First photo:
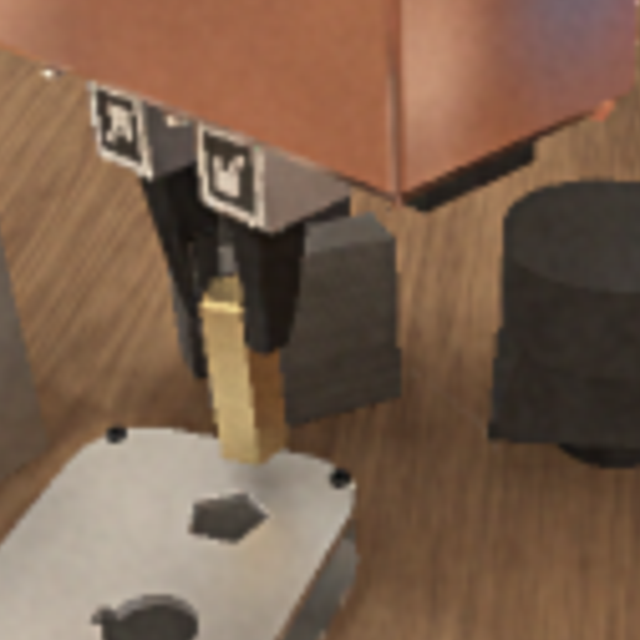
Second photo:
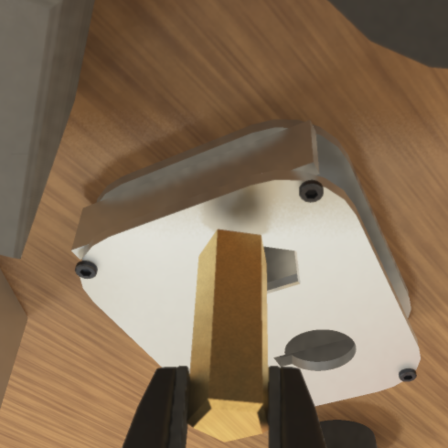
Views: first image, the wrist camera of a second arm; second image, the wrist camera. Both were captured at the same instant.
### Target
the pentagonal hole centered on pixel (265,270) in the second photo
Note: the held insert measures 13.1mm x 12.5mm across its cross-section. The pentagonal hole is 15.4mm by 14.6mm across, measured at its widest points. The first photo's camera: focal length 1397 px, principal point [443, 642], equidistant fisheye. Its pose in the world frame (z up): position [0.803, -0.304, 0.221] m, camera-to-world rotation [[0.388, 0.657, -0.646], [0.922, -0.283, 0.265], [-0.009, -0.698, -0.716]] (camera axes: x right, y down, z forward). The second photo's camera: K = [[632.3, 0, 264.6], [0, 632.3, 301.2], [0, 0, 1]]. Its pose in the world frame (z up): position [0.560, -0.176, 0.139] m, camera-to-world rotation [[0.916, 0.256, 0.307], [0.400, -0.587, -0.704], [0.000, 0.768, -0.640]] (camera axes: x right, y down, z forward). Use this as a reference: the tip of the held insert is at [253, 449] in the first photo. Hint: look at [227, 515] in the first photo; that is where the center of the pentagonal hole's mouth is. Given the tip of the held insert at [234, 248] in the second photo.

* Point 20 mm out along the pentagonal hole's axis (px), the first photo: [214, 433]
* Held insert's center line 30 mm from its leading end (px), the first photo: [237, 322]
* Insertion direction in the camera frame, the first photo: [0.01, 0.70, 0.72]
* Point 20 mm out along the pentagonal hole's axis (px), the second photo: [265, 347]
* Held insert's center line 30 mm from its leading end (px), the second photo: [230, 384]
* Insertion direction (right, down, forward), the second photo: [0.00, -0.77, 0.64]
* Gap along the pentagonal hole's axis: 6.0 mm
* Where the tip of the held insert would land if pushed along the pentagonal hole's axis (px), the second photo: [235, 227]
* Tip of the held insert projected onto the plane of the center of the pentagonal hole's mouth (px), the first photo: [256, 472]

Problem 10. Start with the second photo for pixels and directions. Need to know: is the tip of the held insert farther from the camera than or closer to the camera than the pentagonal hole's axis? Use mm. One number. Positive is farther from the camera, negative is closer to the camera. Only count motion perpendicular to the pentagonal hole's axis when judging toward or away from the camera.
-12.3

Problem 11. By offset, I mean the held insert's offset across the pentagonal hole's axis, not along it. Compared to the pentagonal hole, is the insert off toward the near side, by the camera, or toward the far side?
Toward the near side, 12.3 mm.

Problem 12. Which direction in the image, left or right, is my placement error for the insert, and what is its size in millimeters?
Left, 6.2 mm

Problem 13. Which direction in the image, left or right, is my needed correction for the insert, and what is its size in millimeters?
Right, 6.2 mm

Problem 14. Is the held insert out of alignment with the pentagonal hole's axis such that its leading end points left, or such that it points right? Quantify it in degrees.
Left, 1°

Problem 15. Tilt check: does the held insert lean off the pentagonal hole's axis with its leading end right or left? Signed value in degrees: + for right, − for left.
-1
